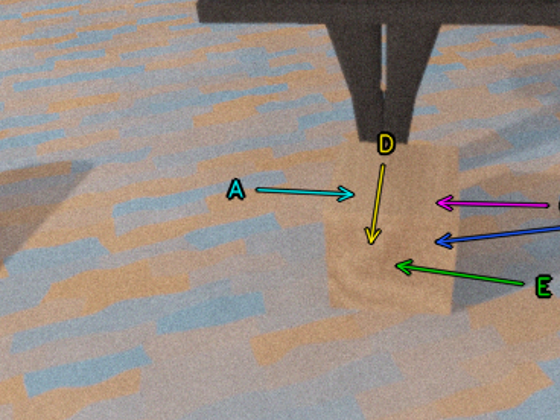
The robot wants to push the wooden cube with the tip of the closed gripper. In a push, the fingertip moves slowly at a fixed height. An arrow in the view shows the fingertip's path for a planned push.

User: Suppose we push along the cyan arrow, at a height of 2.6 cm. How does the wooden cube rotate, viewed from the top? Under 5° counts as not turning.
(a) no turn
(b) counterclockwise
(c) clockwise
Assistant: a
